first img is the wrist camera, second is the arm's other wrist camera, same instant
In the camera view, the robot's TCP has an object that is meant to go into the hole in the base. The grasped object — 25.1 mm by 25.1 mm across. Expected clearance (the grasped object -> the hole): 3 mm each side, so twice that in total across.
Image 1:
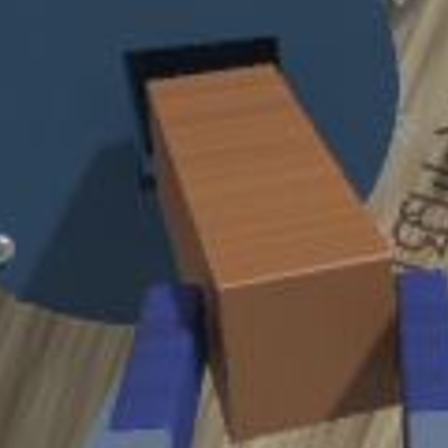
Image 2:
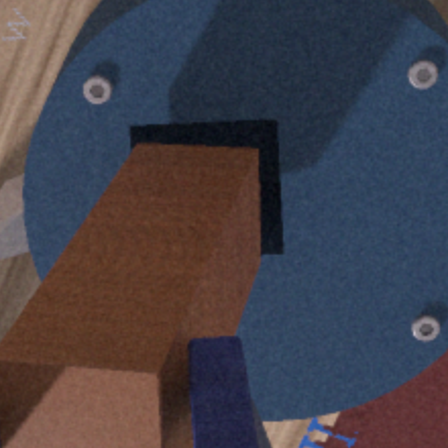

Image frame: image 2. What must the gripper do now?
Tilt the object's back end 10 deg right, pivoting on its tip. Then push it straight in.
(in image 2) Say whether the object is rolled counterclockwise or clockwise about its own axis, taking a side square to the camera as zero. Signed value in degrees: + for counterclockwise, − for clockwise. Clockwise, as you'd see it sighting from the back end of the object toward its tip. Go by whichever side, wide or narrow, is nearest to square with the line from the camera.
+27
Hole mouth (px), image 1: (208, 114)
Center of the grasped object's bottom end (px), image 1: (214, 130)
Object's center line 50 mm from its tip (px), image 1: (265, 243)
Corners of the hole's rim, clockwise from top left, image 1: (122, 52), (277, 35), (290, 174), (141, 192)
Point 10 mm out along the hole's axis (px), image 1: (207, 134)
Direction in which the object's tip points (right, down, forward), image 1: [-0.31, -0.26, 0.92]
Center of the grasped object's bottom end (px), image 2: (200, 201)
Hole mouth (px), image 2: (207, 190)
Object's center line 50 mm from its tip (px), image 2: (138, 324)
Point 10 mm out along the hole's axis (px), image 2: (206, 210)
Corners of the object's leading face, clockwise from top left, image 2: (138, 142), (258, 147), (261, 260), (144, 252)
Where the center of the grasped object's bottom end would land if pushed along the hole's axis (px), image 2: (201, 188)
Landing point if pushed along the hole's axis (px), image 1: (215, 117)
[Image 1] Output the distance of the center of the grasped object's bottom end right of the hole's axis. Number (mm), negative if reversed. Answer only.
+1
